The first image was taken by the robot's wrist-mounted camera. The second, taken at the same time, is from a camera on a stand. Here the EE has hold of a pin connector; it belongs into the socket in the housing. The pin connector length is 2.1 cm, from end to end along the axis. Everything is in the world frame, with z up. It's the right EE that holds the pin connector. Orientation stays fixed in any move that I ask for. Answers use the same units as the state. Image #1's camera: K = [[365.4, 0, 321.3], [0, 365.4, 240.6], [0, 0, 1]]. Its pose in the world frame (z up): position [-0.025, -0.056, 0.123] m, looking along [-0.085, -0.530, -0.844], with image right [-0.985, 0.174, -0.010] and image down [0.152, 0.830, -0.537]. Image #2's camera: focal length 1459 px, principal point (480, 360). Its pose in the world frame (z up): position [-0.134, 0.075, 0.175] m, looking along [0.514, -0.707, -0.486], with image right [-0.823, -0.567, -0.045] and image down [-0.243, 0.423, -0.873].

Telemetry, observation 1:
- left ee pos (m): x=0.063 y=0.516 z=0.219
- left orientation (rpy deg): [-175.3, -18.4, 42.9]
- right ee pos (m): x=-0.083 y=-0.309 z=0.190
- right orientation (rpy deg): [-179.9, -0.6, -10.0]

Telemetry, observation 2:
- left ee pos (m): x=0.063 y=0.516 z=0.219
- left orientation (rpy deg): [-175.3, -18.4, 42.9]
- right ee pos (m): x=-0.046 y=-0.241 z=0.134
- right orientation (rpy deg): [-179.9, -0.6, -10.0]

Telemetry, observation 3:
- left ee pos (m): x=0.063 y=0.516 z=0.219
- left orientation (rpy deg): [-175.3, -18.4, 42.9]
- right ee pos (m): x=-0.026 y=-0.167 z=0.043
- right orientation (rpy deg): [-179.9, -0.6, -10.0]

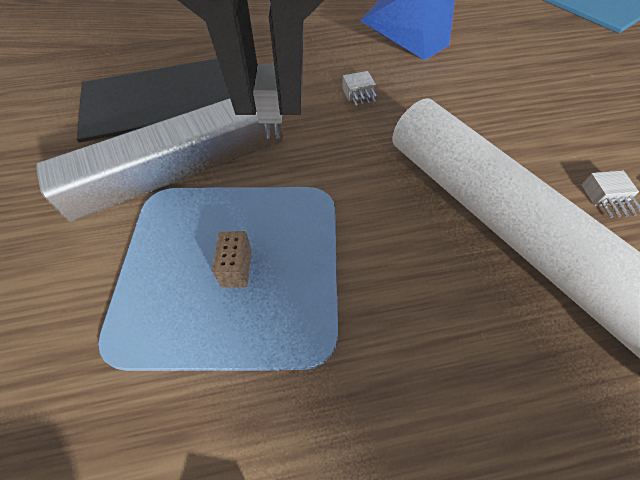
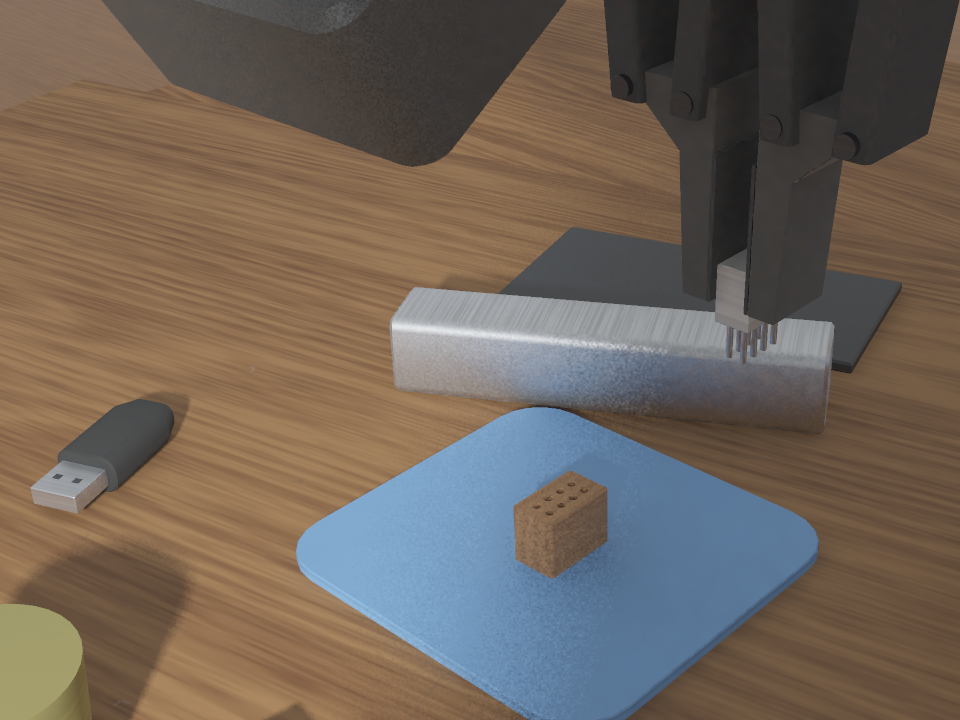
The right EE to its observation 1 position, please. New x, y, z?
x=-0.083 y=-0.309 z=0.190
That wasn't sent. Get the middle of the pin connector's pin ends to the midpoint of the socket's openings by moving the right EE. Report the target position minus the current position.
x=0.023 y=0.037 z=-0.023
